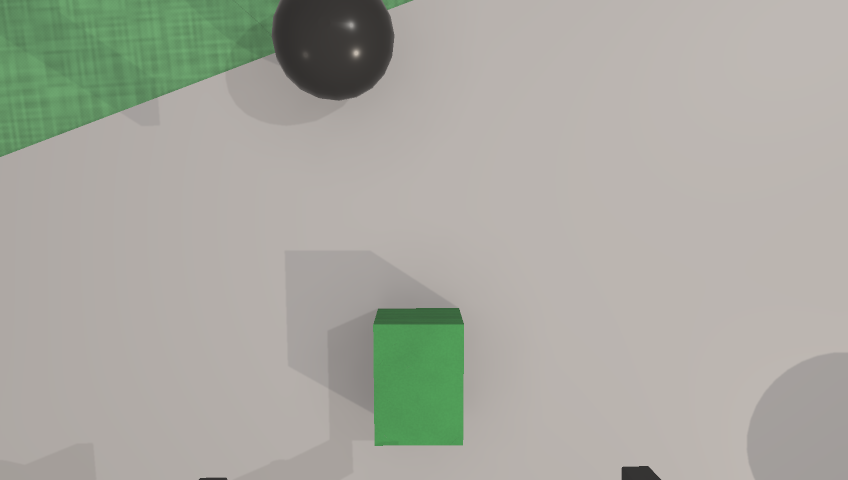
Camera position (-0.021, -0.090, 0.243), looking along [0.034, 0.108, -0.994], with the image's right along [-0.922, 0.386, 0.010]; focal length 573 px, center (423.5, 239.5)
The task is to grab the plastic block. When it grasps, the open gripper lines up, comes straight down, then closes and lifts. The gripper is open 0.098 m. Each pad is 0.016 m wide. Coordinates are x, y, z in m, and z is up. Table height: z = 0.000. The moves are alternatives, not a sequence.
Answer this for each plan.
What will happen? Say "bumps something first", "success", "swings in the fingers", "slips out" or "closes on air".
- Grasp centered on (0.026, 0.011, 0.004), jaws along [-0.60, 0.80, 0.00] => slips out
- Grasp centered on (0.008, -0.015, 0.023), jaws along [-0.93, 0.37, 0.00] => success
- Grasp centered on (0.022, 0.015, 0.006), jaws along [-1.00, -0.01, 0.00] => slips out
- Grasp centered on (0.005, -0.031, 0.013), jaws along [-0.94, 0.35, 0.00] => success
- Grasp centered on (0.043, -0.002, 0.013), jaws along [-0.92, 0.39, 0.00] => slips out
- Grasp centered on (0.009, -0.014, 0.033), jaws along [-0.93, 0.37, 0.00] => closes on air
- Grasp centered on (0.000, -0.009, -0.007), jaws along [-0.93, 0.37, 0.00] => bumps something first
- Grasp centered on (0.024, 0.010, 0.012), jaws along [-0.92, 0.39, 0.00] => success
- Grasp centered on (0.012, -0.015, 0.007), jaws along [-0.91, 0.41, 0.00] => success
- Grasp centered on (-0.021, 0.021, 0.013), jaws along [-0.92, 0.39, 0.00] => bumps something first
